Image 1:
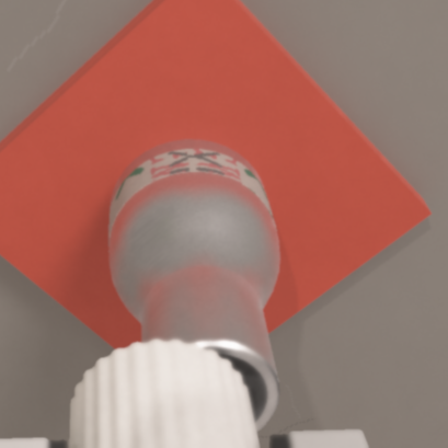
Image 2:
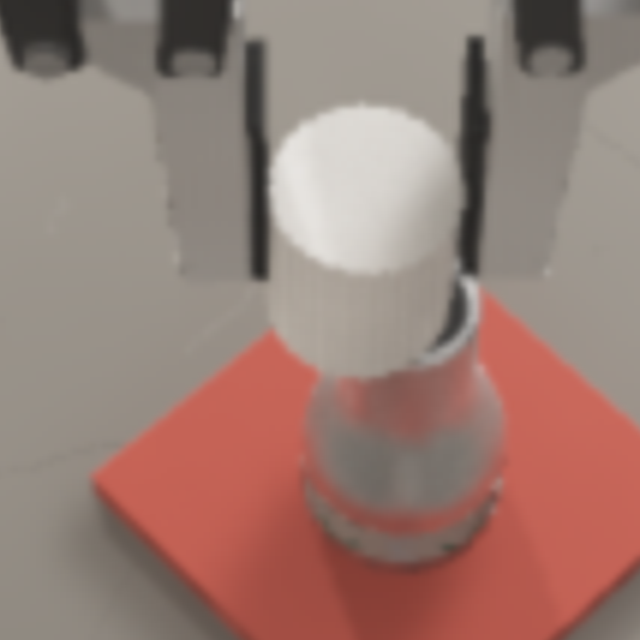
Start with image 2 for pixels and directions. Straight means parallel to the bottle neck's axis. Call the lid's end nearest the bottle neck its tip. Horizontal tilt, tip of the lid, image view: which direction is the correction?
Right
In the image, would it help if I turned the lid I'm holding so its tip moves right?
Yes
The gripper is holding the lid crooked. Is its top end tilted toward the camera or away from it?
toward
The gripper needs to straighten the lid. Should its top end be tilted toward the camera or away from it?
away
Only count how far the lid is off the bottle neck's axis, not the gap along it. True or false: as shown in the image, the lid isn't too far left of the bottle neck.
False
